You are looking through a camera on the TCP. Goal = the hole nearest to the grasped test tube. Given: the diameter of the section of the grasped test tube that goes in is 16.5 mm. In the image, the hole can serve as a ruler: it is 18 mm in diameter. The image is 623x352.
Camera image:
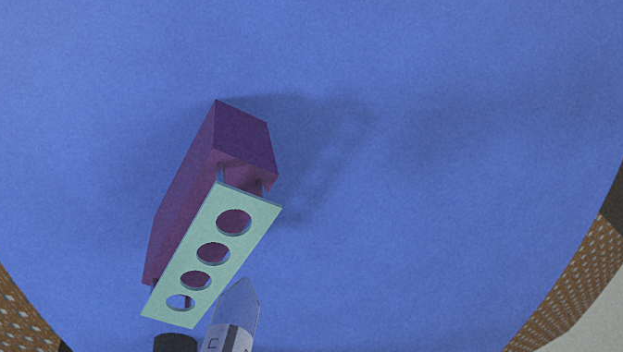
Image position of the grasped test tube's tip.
(245, 279)
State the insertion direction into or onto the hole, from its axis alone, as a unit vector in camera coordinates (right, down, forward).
[-0.09, -0.40, 0.91]
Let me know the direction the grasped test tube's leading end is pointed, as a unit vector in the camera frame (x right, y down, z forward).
[0.18, -0.31, 0.93]
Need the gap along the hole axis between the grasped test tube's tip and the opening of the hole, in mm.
35 mm
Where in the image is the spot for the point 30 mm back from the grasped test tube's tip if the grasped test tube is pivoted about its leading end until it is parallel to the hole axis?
(253, 339)
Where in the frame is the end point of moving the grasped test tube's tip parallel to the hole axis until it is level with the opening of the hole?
(239, 226)
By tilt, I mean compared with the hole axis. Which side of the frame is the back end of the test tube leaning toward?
Left
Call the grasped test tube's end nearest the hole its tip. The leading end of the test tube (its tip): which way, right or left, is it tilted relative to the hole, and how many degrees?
Right, 15°
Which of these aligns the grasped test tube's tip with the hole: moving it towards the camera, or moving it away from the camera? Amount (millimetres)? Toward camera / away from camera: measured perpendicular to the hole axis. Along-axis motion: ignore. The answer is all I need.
Towards, 3 mm
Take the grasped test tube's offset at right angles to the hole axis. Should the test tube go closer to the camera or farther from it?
Closer
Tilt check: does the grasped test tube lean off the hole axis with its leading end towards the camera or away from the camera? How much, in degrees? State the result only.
Away, 6 degrees
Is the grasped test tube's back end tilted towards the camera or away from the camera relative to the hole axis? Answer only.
Towards
